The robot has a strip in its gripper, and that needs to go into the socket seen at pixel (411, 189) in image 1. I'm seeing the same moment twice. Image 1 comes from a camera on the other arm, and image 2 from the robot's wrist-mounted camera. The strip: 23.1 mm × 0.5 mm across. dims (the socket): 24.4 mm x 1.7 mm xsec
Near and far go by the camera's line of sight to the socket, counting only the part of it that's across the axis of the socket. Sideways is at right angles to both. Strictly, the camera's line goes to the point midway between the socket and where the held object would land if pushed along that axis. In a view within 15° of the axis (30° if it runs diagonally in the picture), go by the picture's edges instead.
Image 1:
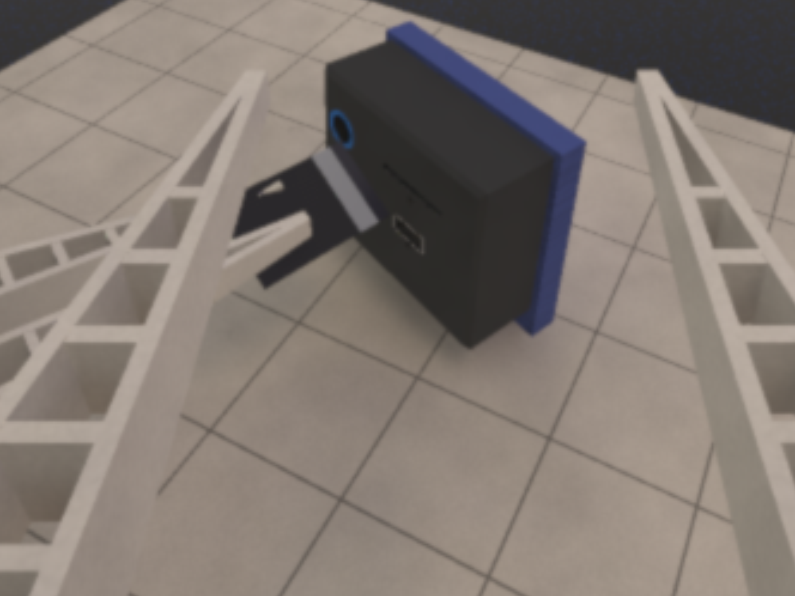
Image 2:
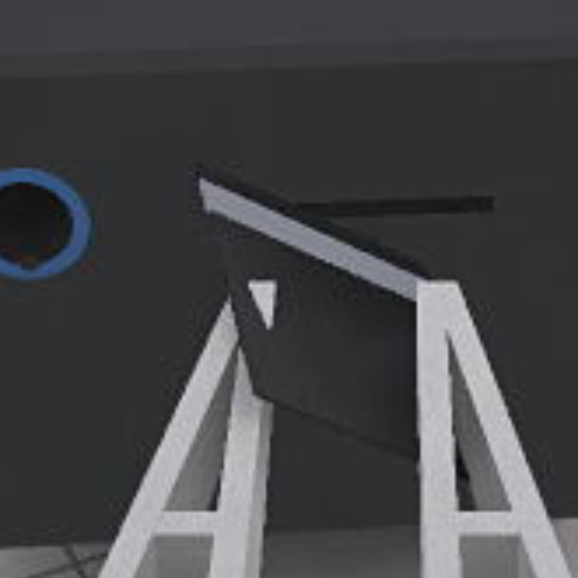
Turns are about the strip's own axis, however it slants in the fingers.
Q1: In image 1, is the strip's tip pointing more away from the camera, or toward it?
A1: Away
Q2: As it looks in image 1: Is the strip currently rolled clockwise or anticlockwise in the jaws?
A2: Clockwise
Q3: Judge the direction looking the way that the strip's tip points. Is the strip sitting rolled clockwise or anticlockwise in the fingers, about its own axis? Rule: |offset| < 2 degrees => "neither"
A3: Clockwise
